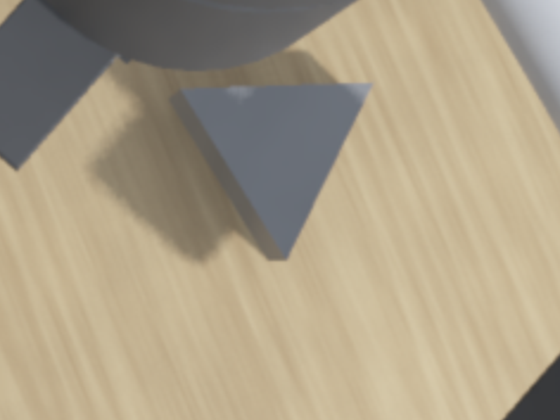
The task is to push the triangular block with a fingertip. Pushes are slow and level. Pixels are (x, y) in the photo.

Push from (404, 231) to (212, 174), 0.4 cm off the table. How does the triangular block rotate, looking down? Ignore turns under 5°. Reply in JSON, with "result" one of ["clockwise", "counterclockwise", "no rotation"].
{"result": "clockwise"}
